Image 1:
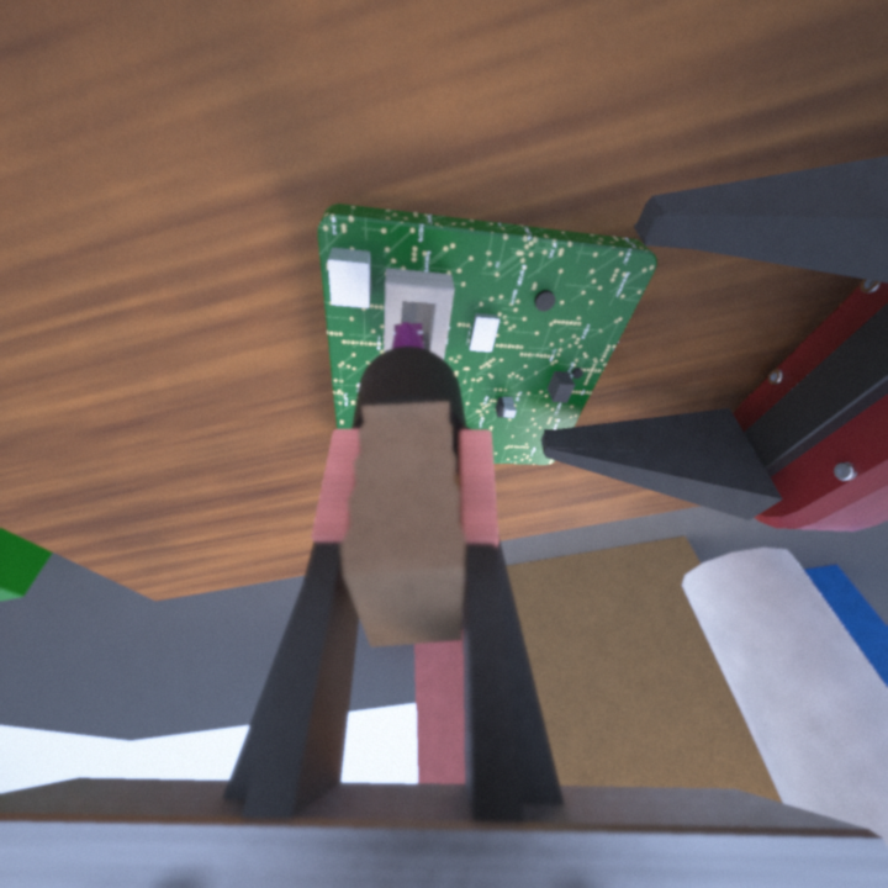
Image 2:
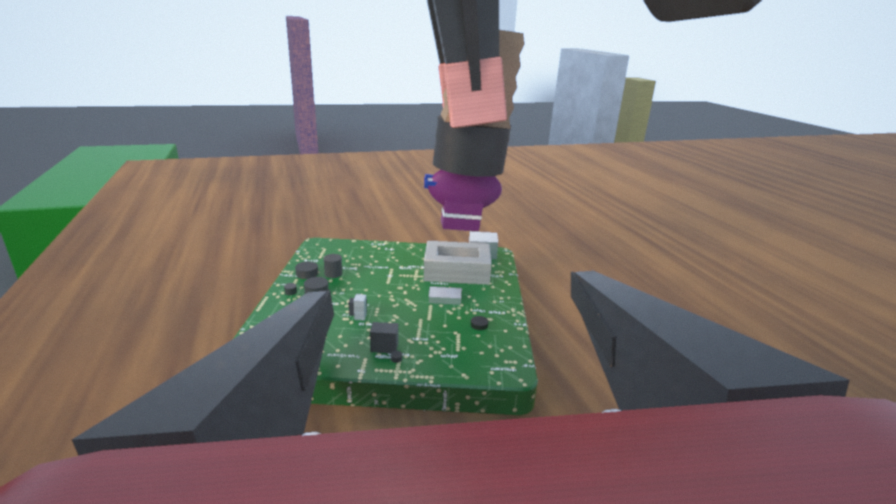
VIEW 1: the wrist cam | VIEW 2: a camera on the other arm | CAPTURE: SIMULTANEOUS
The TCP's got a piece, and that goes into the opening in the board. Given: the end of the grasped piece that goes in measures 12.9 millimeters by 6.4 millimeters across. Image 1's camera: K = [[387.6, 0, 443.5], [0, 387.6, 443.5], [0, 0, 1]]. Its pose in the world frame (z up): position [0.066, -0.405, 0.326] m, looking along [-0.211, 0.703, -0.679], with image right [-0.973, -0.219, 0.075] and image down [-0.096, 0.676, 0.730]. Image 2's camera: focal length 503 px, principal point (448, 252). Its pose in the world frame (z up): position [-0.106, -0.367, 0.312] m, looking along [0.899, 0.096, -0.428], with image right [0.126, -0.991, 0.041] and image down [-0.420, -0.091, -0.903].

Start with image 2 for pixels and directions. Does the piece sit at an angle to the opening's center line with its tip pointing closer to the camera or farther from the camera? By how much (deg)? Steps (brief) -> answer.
Tip at (459, 227)
30 mm back along its center line: (471, 142)
If it were straight, that would be at (464, 141)
The difference has a component of 0.5 px farther from the camera
At about 0.7 px/mm, that's 0.5 / 0.7 = 0.7 mm
Its tail end leans asin(0.7 / 30) = 1° that way, so its tip points closer to the camera
So: 1 degree closer
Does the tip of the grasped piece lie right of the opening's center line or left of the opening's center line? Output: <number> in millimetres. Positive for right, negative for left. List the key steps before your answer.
Tip at (459, 227), opening at (458, 251)
Gap along the axis ≈ 8.5 mm
Pushed straight in, it lands at (458, 249)
Its miss has a component of 0.1 px right
Scale that way ≈ 2.81 px/mm
Offset = 0.1 / 2.81 = 0.0 mm
So: 0.0
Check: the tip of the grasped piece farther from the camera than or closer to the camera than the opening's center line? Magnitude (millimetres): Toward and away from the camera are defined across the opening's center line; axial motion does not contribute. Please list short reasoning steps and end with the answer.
Image 2: tip at (459, 227), opening at (458, 251)
Image 1: tip at (410, 347), opening at (416, 329)
Let g be the gap along the axis, d the offset away from image 2's camera, and s the offset to the right in image 2
s ≈ 0.0 mm
In image 2 it looks 8.4 mm out along the axis: 0.9 g + 0.43 d = 8.4
In image 1 it looks -1.7 mm across the axis (right is positive): -0.99 d + 0.13 s = -1.7
Solving: g = 8.5 mm, d = 1.7 mm
So: 1.7 mm farther
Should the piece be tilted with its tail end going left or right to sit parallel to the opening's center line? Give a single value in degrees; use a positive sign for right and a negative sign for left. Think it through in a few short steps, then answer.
Tip at (459, 227)
30 mm back along its center line: (471, 142)
If it were straight, that would be at (464, 141)
The difference has a component of 7.4 px right
At about 3.07 px/mm, that's 7.4 / 3.07 = 2.4 mm
Its tail end leans asin(2.4 / 30) = 5° that way, so its tip points left
So: -5
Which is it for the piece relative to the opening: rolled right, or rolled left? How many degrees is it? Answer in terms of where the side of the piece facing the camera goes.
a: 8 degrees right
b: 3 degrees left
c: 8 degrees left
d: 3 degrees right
a
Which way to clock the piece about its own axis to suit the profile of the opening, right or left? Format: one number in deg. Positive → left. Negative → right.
8
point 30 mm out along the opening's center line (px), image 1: (420, 407)
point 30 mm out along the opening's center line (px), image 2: (462, 168)
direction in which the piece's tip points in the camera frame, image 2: [-0.12, 0.90, 0.41]
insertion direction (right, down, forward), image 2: [-0.04, 0.90, 0.43]
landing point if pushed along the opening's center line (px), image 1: (409, 329)
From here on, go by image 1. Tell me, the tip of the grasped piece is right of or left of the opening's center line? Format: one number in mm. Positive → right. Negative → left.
-1.7
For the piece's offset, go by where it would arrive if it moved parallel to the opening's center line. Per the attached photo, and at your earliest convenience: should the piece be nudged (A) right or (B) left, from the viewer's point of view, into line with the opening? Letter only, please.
A
